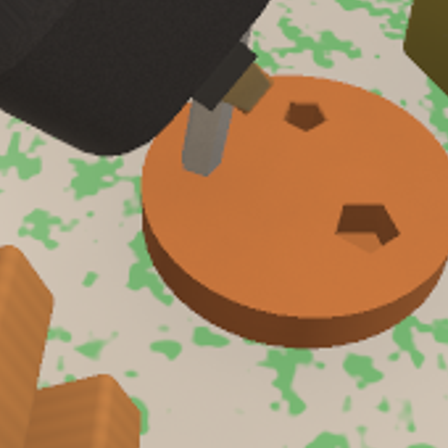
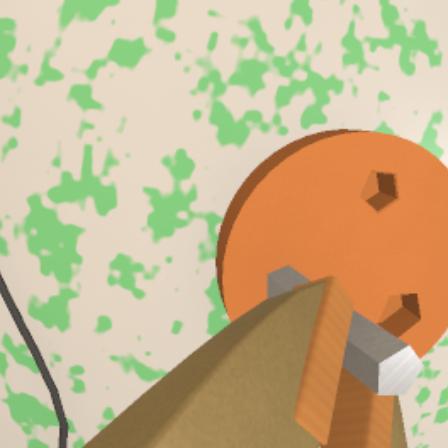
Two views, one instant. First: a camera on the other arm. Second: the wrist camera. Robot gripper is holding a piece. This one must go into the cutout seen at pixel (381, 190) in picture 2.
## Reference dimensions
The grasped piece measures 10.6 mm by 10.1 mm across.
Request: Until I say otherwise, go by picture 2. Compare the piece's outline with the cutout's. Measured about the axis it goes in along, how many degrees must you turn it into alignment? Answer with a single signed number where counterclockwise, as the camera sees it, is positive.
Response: -21 degrees
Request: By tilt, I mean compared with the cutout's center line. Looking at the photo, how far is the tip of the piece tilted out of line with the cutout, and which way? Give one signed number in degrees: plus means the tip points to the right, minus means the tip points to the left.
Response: -7°
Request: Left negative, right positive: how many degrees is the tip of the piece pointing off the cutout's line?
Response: -7°
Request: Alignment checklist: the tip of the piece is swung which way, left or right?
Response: left
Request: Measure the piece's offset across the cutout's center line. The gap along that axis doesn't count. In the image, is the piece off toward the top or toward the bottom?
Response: Bottom
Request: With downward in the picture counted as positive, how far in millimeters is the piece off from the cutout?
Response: +21 mm
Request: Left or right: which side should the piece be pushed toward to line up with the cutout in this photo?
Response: right
